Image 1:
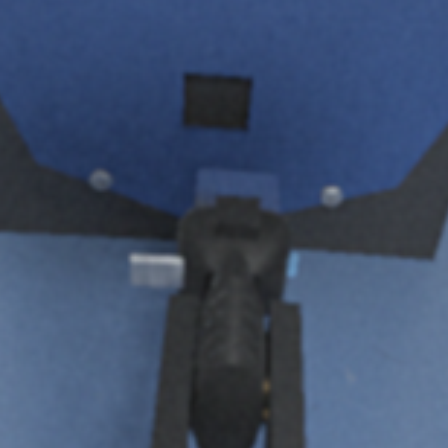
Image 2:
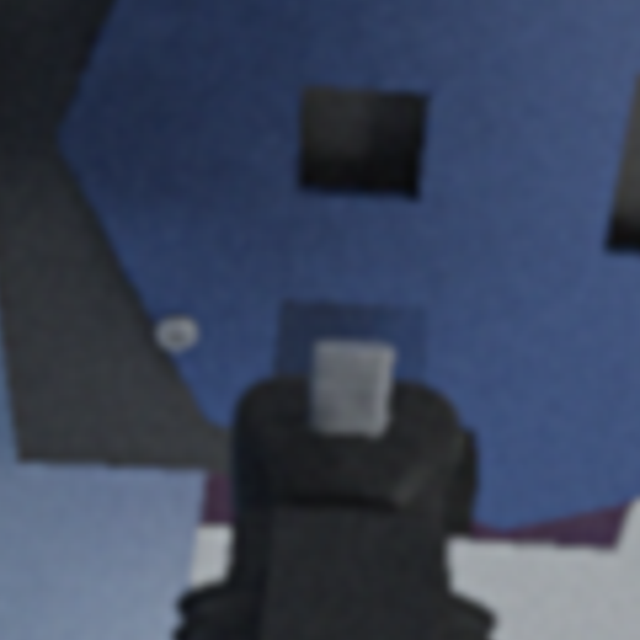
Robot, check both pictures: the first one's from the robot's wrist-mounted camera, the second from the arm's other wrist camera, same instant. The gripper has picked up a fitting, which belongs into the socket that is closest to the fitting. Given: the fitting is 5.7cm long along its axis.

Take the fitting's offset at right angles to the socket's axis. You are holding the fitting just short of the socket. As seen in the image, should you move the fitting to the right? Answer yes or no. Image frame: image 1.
No
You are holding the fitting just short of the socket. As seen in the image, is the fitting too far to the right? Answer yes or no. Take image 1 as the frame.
Yes
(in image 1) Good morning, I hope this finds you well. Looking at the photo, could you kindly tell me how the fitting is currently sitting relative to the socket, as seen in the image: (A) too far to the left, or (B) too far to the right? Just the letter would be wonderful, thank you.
B
